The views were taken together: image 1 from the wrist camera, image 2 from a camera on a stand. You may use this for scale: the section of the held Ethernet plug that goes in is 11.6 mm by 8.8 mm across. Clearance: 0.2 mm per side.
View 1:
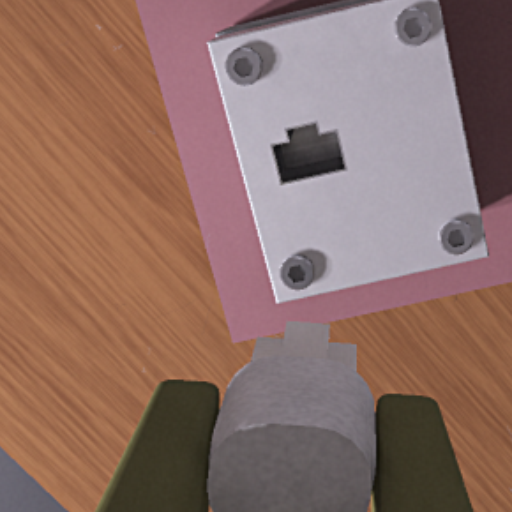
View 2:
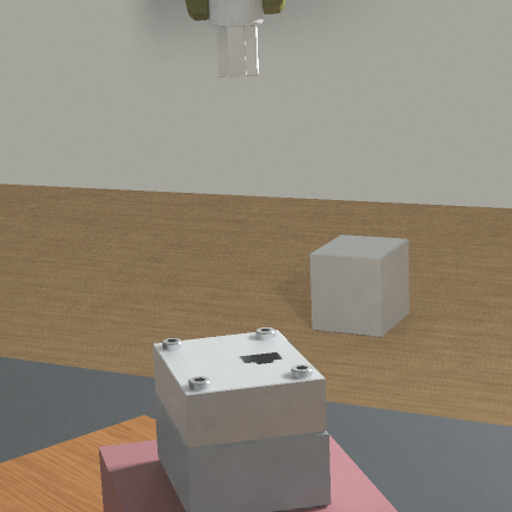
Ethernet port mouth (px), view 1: (308, 157)
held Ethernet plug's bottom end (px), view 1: (305, 366)
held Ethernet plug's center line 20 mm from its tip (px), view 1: (296, 432)
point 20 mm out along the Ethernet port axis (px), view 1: (303, 176)
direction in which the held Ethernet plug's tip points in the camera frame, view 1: [-0.02, -0.34, 0.94]
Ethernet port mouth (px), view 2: (261, 357)
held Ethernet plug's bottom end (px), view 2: (238, 75)
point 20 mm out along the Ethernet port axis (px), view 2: (258, 296)
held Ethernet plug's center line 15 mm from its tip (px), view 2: (236, 24)
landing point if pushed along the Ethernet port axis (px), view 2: (250, 347)
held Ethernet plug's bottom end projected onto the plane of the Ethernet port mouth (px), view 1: (325, 213)
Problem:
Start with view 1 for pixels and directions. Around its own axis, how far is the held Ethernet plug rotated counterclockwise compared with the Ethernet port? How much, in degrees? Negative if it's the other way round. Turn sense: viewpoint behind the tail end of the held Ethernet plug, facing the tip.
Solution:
-18
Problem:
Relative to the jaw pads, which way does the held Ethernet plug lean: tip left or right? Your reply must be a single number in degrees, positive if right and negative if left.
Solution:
1
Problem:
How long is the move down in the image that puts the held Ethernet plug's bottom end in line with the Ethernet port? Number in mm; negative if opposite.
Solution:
-10.5
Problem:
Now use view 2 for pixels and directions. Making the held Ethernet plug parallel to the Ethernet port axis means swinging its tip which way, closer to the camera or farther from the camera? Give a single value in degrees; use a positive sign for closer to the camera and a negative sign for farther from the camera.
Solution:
0
